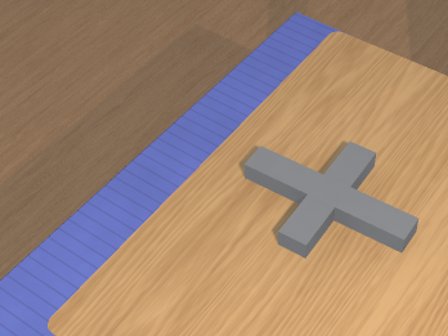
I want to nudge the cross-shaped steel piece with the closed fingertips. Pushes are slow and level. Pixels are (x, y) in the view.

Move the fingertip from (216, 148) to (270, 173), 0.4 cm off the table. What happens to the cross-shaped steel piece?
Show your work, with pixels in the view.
In the view, it goes mostly right.
The center of mass is at (328, 197).
The push's line passes through the center of mass.
Pushing right, through the center of mass, slides it with almost no turn.
Answer: It slides along with almost no turn.
